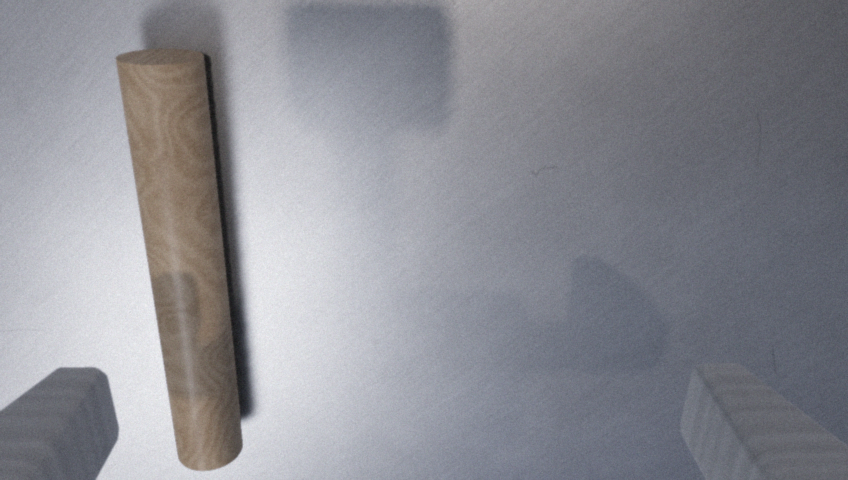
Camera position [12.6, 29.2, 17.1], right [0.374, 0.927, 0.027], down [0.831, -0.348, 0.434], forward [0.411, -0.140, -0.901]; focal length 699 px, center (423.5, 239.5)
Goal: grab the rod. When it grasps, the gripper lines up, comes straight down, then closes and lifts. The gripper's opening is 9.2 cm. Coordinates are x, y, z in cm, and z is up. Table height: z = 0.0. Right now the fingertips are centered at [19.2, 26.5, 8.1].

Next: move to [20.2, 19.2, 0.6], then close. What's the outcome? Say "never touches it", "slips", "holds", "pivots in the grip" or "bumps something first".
holds

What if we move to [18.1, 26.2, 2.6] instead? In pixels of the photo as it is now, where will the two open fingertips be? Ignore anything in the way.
[165, 213] and [574, 213]
